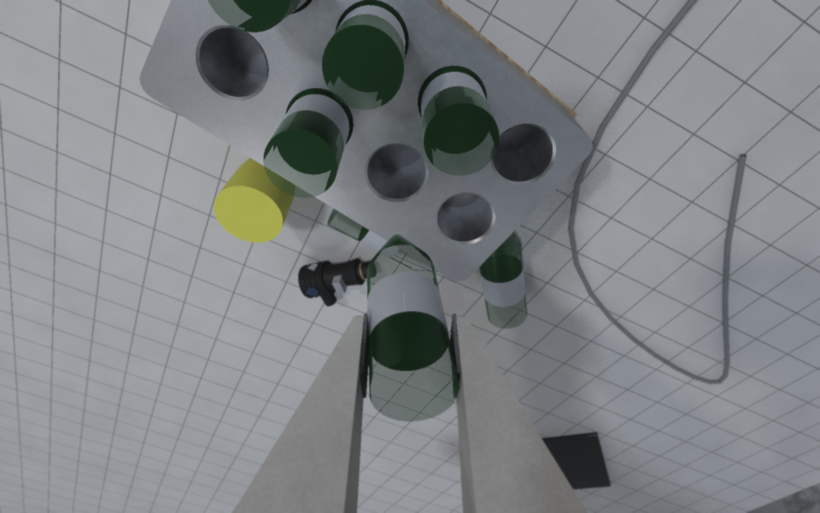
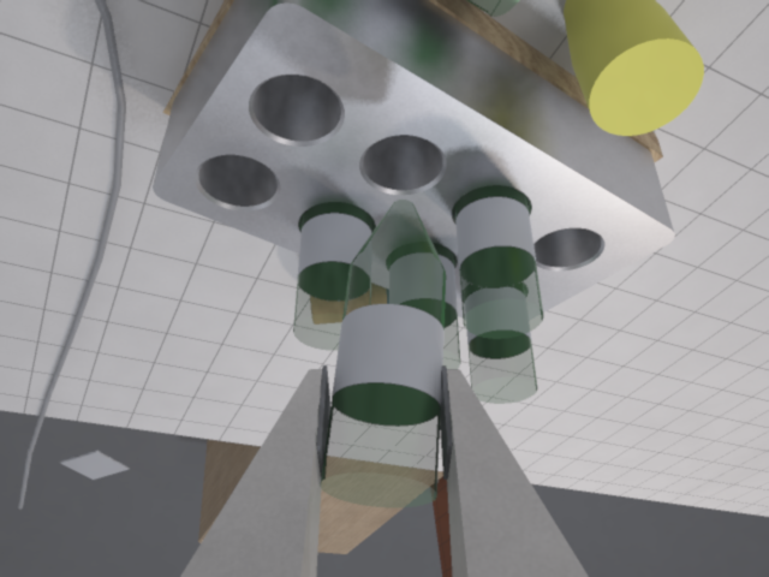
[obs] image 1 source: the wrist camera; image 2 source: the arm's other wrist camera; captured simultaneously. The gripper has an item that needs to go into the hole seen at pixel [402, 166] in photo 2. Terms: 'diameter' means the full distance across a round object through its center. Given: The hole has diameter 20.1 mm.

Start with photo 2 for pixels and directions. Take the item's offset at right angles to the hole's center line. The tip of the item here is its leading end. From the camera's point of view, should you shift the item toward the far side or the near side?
The far side

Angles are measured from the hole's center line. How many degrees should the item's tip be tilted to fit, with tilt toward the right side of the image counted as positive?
-5°
